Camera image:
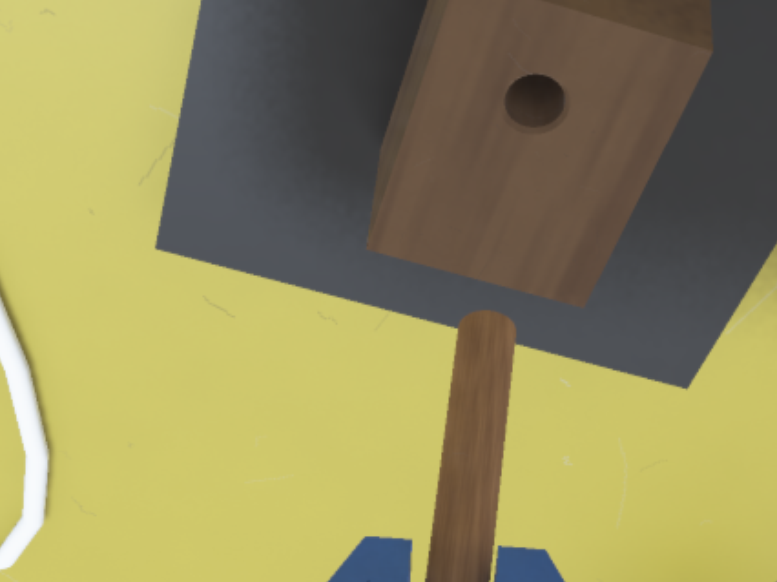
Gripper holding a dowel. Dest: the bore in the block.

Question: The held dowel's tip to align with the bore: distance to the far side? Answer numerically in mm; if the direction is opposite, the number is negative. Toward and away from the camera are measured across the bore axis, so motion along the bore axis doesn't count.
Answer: 1

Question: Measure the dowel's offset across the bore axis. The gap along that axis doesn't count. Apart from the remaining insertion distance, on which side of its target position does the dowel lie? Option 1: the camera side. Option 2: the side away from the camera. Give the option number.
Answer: 1

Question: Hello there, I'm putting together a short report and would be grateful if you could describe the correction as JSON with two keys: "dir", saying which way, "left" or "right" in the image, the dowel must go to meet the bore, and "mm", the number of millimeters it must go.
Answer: {"dir": "right", "mm": 3}

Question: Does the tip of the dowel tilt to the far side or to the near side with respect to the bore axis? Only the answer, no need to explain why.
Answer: near side

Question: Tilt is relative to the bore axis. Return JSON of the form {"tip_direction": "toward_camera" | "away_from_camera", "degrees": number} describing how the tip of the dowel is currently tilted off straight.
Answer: {"tip_direction": "toward_camera", "degrees": 6}

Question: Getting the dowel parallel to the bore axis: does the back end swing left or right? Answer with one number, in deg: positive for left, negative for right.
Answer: -2
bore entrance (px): [534, 104]
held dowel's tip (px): [487, 330]
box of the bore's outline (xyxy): [504, 77, 565, 130]
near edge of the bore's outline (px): [536, 77]
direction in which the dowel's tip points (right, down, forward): [0.14, -0.86, 0.49]
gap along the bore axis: 39 mm
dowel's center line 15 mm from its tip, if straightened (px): [479, 442]
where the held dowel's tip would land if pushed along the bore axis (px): [504, 92]
